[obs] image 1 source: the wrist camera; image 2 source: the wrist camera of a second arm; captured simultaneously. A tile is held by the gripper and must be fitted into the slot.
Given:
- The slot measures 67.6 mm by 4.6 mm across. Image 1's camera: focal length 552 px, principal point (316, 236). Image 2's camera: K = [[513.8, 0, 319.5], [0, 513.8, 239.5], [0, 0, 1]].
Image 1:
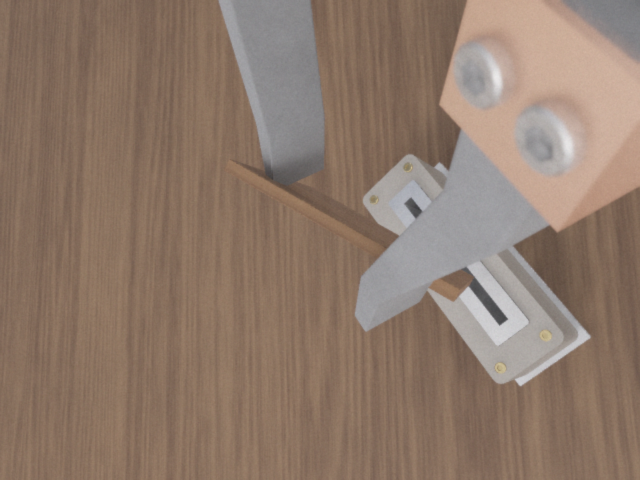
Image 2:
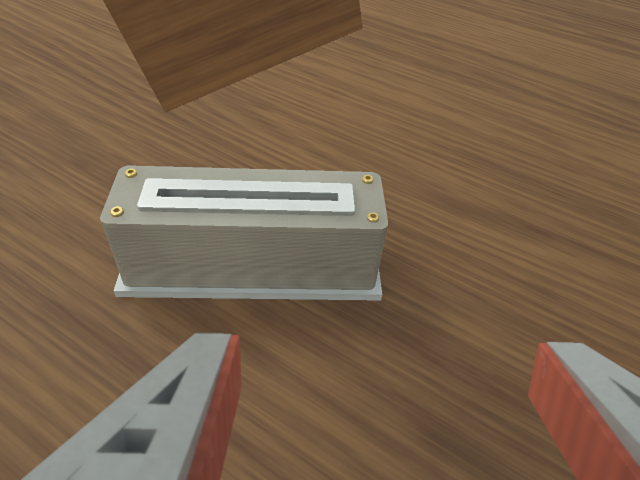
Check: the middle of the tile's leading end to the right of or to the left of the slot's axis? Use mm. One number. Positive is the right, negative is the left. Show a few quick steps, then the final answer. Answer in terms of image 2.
Leading end at (264, 67), slot at (248, 194)
Gap along the axis ≈ 50.4 mm
Pushed straight in, it lands at (267, 191)
Its miss has a component of 19.2 px to the right
Scale that way ≈ 2.67 px/mm
Offset = 19.2 / 2.67 = 7.2 mm
Answer: 7.2
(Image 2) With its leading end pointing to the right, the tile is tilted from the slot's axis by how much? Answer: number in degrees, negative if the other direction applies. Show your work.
Leading end at (264, 67)
10 mm back along its center line: (255, 38)
If it were straight, that would be at (263, 35)
The difference has a component of 8.6 px to the left
At about 3.42 px/mm, that's 8.6 / 3.42 = 2.5 mm
Its back end leans asin(2.5 / 10) = 14° that way, so its leading end points to the right
Answer: 14
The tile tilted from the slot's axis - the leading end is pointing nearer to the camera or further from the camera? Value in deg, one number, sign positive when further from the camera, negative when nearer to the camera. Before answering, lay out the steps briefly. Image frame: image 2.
If it were straight, the tile would be seen about 62° from end-on
It's seen about 56° from end-on
Its back end leans 62 - 56 = 6° nearer to the camera, so its leading end points further from the camera
Answer: 6
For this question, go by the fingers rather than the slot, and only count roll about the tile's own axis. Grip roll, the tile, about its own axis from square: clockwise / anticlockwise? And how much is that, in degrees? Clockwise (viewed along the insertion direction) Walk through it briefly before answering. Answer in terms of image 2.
Across its leading end, its midline runs from (164, 109) to (360, 26)
Square in the fingers, that would run from (163, 84) to (371, 48)
So it's rolled about 22° anticlockwise
Answer: 22° anticlockwise
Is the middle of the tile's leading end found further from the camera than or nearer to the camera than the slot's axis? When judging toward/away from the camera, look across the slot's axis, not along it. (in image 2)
further
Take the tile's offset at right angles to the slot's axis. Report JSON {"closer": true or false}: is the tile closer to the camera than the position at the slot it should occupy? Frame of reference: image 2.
{"closer": false}
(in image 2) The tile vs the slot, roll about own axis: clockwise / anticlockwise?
anticlockwise
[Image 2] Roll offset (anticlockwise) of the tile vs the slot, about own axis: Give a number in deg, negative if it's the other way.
21
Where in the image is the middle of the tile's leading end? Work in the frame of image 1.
(387, 233)
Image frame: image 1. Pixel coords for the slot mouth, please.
(452, 257)
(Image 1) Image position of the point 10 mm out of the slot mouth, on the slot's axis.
(444, 255)
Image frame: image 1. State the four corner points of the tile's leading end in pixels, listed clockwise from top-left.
(312, 187), (474, 276), (469, 285), (308, 195)
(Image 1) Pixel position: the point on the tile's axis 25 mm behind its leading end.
(371, 231)
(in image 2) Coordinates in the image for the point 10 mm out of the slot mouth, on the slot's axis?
(247, 173)
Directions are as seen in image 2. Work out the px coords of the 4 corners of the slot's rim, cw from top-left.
(158, 188), (338, 192), (338, 200), (156, 196)
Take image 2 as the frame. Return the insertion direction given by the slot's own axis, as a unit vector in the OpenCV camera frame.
[-0.05, 0.69, 0.72]
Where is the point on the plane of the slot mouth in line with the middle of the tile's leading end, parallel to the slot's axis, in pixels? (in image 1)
(439, 248)
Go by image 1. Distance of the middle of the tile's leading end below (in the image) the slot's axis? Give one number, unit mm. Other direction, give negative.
-2.3
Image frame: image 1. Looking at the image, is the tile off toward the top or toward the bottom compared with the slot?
It's off toward the top of the image.
